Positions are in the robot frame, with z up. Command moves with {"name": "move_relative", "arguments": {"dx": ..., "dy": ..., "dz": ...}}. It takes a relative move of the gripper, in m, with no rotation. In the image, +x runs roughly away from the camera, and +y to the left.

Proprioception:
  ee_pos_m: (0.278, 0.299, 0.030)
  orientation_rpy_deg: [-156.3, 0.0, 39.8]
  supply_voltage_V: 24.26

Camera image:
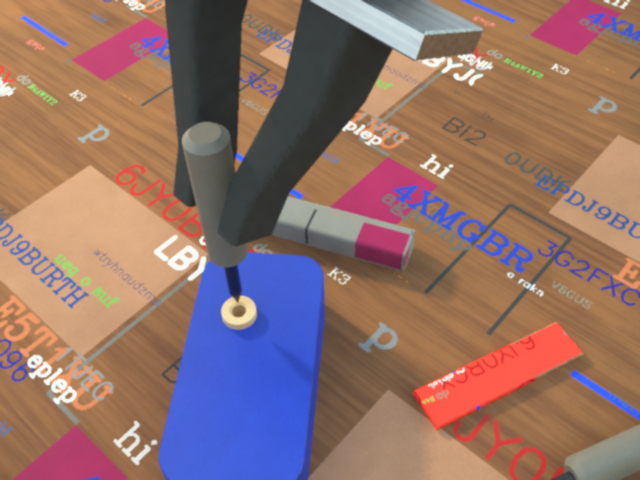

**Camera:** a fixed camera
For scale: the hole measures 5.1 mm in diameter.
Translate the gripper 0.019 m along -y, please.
{"name": "move_relative", "arguments": {"dx": 0.000, "dy": -0.019, "dz": 0.000}}
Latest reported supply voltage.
24.26 V
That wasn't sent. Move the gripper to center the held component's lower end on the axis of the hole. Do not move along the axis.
{"name": "move_relative", "arguments": {"dx": 0.000, "dy": 0.000, "dz": 0.000}}
